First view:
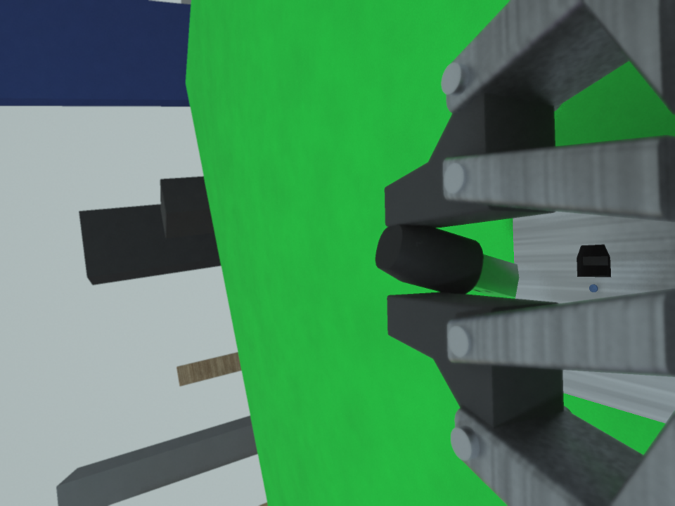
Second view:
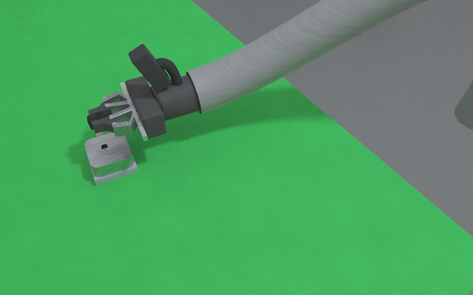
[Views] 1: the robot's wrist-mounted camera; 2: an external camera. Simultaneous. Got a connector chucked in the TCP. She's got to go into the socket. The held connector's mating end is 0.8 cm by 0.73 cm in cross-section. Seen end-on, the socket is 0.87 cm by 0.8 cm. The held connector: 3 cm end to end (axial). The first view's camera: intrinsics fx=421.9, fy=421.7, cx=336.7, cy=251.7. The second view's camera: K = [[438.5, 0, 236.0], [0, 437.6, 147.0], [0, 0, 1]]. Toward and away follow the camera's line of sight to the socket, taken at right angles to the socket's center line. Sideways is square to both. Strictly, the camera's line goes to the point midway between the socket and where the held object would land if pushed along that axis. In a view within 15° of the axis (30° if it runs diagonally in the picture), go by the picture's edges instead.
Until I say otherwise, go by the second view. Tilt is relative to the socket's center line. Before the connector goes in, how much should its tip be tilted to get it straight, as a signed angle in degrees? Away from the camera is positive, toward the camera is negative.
+15.2°

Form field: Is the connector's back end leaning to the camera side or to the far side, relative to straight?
The back end leans 15.2° to the far side.

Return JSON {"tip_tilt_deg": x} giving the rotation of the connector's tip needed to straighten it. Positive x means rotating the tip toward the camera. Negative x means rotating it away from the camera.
{"tip_tilt_deg": -15.2}

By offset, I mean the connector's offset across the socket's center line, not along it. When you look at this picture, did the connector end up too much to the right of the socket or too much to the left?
left

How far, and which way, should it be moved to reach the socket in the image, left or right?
1.0 mm right

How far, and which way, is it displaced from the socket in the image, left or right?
1.0 mm left

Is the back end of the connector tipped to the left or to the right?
left

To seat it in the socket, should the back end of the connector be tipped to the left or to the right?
right

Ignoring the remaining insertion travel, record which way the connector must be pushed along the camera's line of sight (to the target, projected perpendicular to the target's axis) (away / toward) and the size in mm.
Away, 3.9 mm

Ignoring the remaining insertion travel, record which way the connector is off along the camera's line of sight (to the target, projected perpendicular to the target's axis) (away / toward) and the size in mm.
Toward, 3.9 mm

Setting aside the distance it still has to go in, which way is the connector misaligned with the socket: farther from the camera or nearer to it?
Nearer
